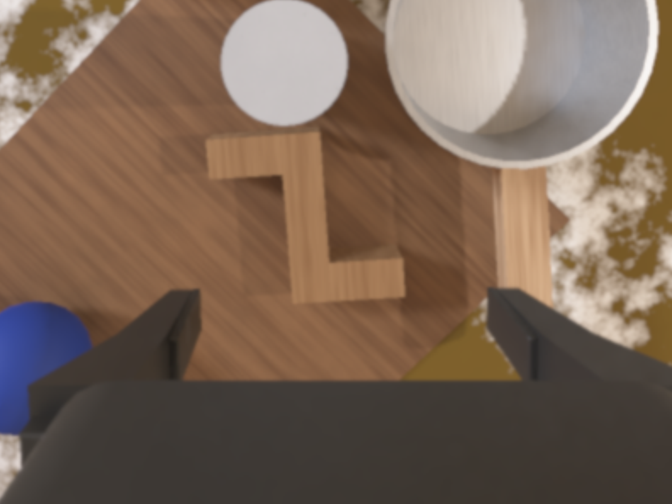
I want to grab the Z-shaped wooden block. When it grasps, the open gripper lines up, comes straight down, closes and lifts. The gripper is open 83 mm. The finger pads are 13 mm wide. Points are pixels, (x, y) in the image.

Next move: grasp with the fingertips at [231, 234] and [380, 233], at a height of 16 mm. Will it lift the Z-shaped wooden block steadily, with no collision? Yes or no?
Yes
